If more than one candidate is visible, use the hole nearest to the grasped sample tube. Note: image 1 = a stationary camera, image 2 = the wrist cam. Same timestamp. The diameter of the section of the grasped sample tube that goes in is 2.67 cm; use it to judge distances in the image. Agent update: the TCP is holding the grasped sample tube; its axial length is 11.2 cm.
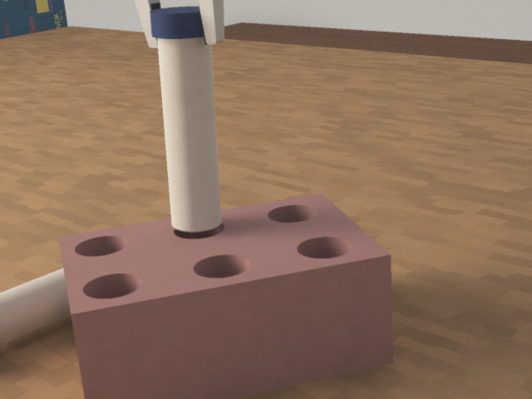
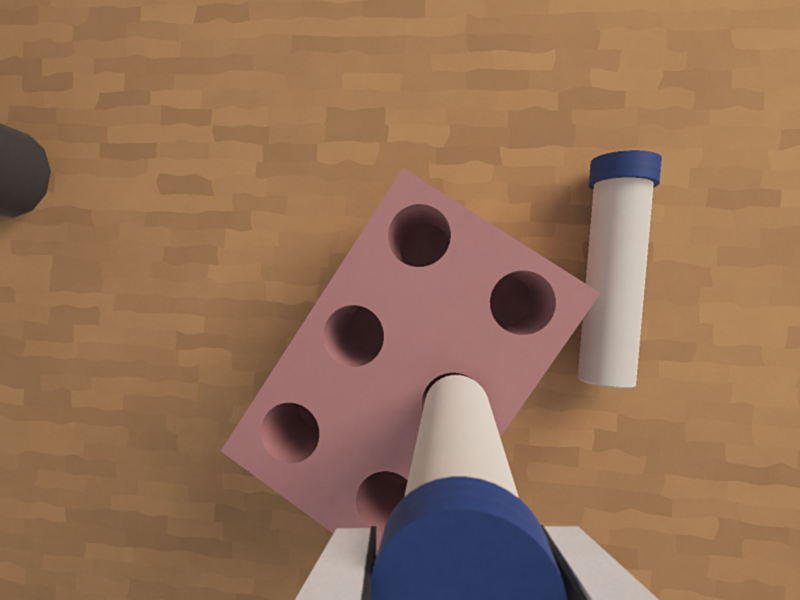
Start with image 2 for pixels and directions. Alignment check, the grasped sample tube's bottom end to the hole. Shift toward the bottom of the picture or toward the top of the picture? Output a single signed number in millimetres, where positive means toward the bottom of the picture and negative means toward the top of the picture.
0
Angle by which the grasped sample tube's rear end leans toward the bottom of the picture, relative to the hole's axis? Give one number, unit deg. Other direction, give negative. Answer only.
+2.1
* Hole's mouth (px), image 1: (199, 229)
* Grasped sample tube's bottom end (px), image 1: (197, 224)
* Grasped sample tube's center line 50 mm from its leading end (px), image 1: (190, 133)
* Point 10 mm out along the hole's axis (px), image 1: (197, 211)
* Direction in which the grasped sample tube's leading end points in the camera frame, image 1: [0.04, 0.95, 0.32]
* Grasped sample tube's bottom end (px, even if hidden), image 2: (456, 406)
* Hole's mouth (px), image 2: (453, 404)
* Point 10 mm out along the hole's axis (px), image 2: (453, 410)
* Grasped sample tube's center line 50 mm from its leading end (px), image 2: (458, 453)
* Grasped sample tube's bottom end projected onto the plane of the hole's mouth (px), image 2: (456, 404)
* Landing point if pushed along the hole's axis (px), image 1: (197, 228)
